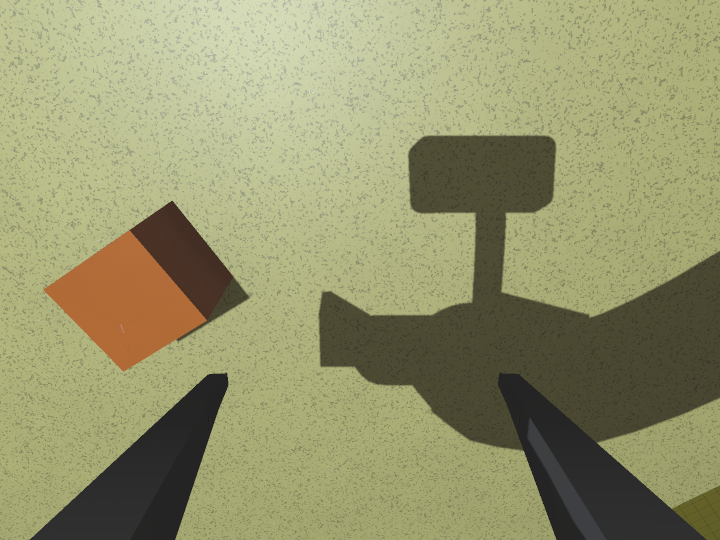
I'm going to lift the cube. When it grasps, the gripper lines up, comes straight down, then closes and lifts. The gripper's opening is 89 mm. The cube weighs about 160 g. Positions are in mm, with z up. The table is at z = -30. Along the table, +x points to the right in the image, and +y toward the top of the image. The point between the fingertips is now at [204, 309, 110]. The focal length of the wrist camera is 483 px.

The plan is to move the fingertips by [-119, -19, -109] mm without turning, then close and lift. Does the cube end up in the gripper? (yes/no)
yes

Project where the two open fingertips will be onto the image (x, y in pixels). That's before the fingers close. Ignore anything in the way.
[63, 291] and [225, 291]

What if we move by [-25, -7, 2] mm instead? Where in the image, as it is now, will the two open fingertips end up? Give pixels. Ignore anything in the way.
[152, 400] and [422, 399]

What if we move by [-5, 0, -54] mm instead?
[247, 305] and [453, 305]

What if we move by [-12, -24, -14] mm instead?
[210, 410] and [449, 410]

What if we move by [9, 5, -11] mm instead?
[259, 346] and [516, 346]

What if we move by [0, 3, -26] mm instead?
[244, 331] and [480, 331]

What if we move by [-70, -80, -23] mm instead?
[98, 502] and [304, 502]

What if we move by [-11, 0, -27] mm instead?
[215, 336] and [449, 336]

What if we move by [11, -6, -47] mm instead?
[283, 325] and [493, 325]
